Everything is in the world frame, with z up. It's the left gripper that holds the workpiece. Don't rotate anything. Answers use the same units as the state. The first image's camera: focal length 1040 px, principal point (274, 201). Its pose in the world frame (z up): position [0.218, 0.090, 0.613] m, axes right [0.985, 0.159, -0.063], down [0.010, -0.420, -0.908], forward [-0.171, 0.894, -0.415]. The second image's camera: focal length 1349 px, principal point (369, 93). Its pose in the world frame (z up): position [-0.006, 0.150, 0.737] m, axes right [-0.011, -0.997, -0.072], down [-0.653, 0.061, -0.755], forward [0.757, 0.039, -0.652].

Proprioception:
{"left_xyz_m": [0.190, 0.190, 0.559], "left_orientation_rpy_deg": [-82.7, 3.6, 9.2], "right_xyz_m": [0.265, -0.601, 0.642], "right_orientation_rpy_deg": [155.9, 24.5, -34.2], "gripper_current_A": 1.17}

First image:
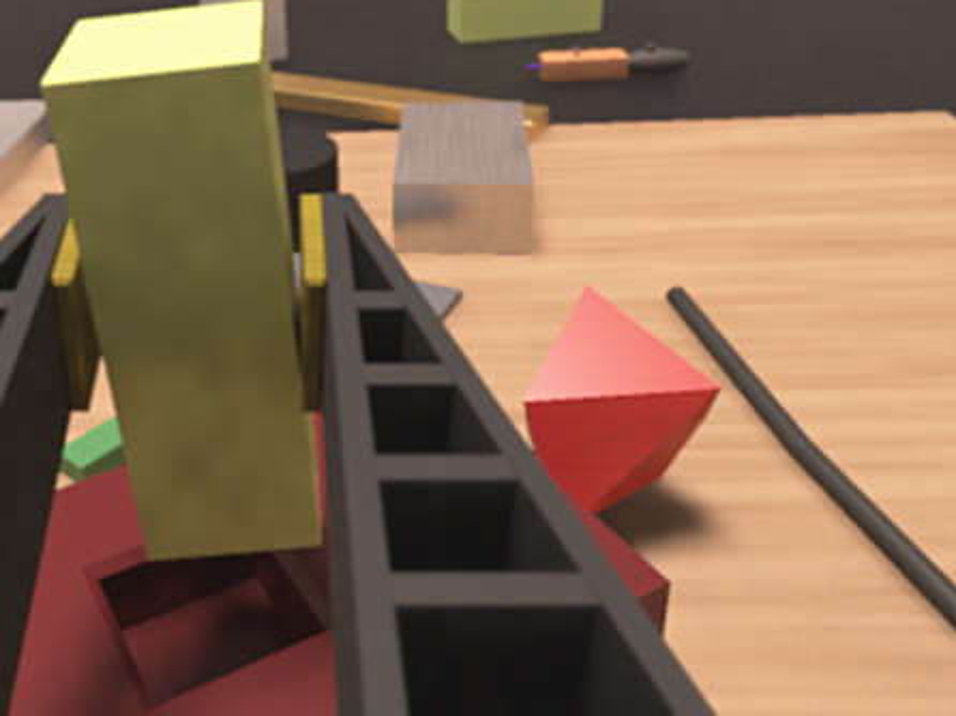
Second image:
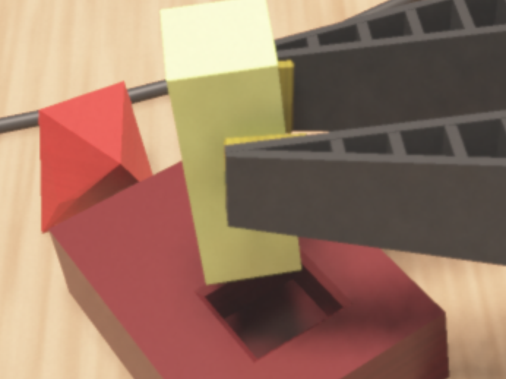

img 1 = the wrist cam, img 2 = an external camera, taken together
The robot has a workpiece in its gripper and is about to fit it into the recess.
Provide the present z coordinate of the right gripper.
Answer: 0.642 m
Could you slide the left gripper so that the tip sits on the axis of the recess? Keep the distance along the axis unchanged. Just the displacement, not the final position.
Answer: [-0.004, -0.004, 0.000]
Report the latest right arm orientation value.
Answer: [155.9, 24.5, -34.2]
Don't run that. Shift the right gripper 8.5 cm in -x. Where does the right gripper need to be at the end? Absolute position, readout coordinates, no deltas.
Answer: [0.180, -0.601, 0.642]
